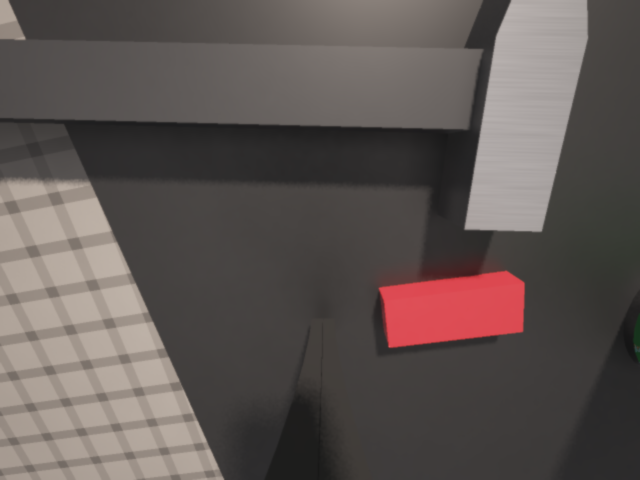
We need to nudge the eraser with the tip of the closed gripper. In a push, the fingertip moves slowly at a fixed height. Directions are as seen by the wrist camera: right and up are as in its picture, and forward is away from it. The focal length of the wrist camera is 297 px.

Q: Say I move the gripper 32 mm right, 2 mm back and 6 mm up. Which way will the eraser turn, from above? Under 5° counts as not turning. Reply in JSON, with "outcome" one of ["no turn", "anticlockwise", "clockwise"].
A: {"outcome": "no turn"}
